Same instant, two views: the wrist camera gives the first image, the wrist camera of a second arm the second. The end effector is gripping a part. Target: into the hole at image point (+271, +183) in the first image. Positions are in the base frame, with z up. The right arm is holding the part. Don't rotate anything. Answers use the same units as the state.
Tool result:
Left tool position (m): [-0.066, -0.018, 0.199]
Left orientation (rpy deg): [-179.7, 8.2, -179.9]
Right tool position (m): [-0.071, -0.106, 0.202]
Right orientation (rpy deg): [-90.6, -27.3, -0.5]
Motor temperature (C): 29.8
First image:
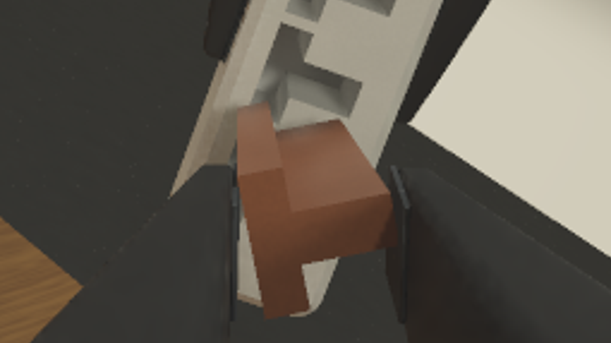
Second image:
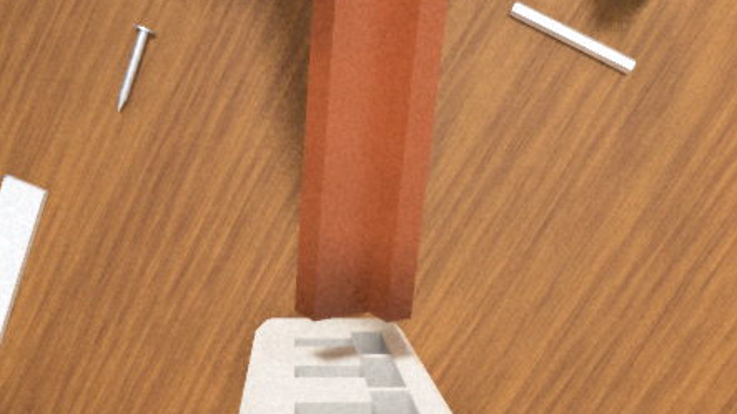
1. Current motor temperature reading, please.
29.8 C
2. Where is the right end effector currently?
[-0.071, -0.106, 0.202]
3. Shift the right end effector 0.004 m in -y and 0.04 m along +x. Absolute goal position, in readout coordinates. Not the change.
[-0.031, -0.110, 0.202]
